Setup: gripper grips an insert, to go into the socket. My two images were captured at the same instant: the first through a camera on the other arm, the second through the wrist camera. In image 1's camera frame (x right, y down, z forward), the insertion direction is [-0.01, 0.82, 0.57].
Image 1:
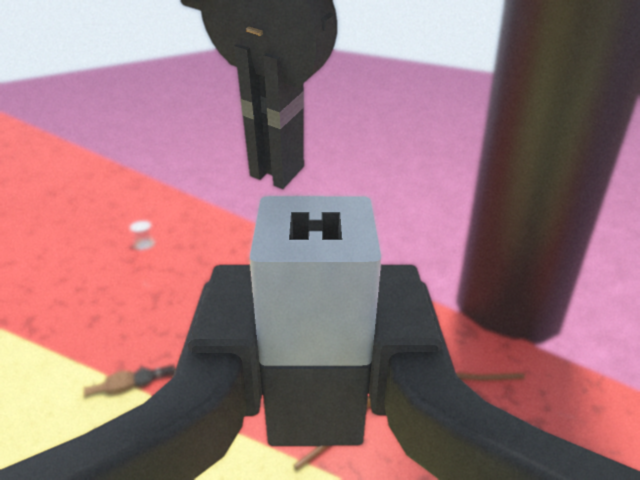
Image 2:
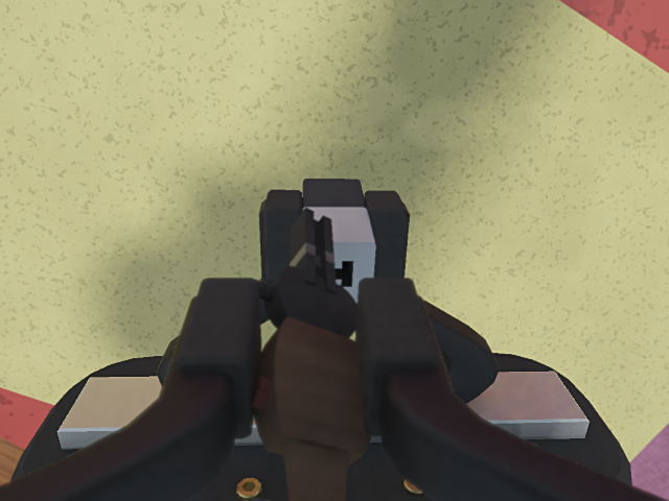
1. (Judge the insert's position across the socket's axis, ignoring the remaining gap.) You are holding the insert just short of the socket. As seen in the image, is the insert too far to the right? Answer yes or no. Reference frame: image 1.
No
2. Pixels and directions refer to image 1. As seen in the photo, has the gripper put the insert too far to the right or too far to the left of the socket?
It has put it too far to the left.
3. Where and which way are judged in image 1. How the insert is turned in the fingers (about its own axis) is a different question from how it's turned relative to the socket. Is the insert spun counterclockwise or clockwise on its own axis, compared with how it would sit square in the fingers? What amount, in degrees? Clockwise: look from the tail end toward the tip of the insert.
clockwise, 30°
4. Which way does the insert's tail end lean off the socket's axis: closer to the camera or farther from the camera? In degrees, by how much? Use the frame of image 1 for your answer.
closer, 14°
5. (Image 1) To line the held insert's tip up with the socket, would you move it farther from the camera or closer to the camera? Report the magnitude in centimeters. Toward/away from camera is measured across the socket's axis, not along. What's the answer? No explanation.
closer, 1.1 cm
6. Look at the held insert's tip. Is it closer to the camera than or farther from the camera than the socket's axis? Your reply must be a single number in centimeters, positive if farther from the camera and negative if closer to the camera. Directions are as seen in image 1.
1.1
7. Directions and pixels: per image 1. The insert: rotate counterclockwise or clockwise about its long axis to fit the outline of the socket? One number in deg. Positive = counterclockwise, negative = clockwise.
30
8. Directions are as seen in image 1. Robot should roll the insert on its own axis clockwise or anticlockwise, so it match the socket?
anticlockwise
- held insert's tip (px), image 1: [277, 172]
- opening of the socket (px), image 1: [315, 225]
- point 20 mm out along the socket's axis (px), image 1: [315, 20]
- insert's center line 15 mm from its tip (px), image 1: [270, 55]
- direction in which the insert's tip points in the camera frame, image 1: [-0.02, 0.67, 0.74]
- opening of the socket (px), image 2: [337, 274]
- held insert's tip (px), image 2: [311, 222]
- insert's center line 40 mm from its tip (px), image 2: [316, 460]
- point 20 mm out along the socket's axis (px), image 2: [344, 347]
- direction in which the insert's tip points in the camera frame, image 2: [-0.05, -0.67, 0.74]
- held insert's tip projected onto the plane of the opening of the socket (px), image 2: [311, 220]
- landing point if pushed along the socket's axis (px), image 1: [277, 179]
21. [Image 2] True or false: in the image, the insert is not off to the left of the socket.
False
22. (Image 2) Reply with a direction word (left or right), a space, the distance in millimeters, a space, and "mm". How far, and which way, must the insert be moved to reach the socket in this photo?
right 4 mm
